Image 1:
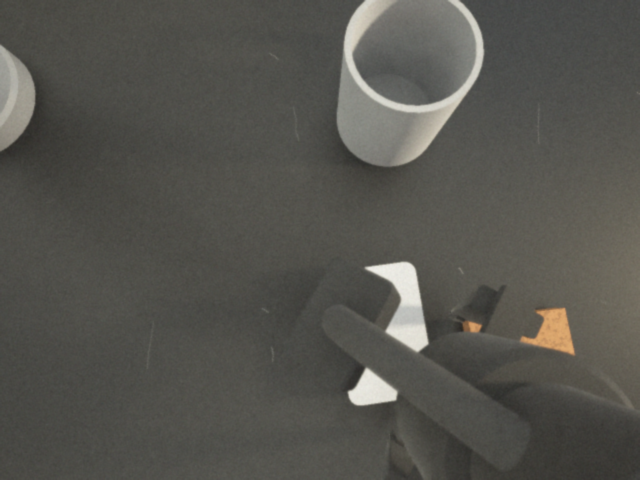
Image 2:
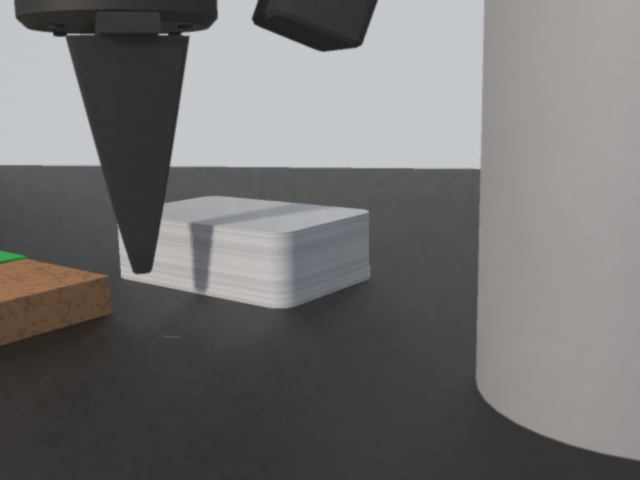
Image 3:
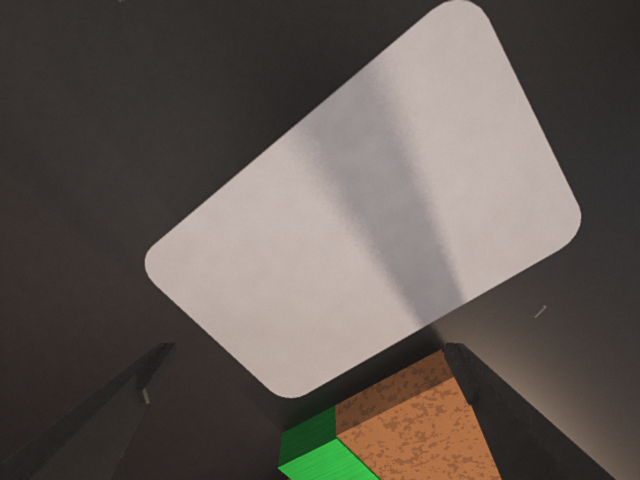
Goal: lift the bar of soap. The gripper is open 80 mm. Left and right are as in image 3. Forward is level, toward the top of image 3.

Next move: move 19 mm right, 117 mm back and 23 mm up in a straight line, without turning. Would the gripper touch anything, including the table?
No
